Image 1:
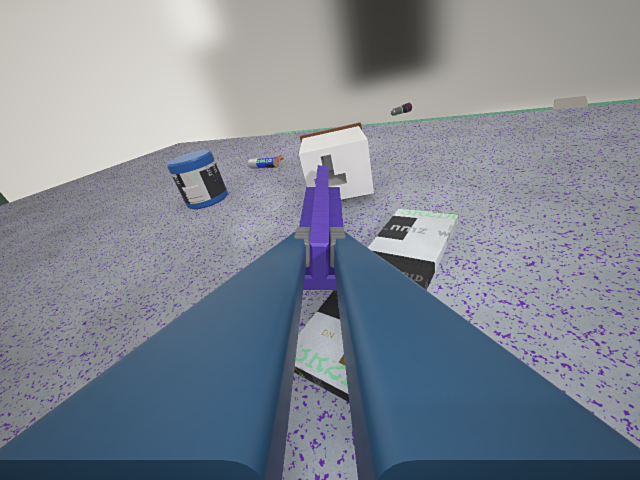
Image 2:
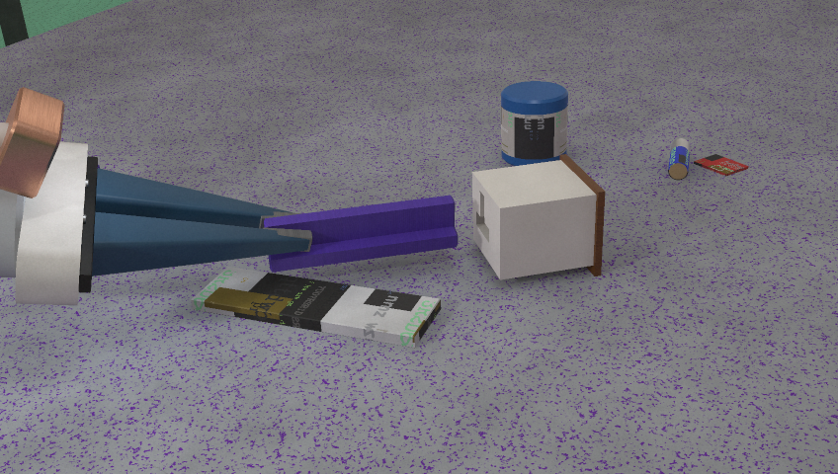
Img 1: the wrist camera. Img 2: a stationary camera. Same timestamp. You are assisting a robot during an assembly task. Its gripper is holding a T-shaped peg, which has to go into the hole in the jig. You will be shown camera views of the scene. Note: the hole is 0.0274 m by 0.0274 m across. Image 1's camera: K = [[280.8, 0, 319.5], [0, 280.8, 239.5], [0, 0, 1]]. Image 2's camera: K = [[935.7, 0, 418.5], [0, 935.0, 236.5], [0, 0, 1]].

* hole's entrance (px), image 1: [328, 171]
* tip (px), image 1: [322, 181]
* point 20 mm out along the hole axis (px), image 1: [329, 179]
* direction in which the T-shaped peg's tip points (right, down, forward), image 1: [0.02, -0.53, 0.85]
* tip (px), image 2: [453, 216]
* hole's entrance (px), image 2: [482, 213]
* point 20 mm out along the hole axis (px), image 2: [450, 218]
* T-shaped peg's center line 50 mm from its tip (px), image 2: [373, 226]
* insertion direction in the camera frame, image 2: [0.97, -0.14, 0.19]
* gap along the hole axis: 17 mm
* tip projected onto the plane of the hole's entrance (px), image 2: [479, 212]
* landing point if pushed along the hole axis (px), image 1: [322, 174]
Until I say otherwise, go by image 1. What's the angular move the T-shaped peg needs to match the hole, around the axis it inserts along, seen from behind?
12 degrees counterclockwise
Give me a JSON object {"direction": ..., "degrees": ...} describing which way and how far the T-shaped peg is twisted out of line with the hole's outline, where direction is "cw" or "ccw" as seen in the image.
{"direction": "cw", "degrees": 12}
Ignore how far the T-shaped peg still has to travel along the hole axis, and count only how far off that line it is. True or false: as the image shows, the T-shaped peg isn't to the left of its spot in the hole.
False
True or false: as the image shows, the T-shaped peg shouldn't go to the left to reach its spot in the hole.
True
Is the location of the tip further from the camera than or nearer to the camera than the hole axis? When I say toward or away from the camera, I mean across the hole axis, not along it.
further
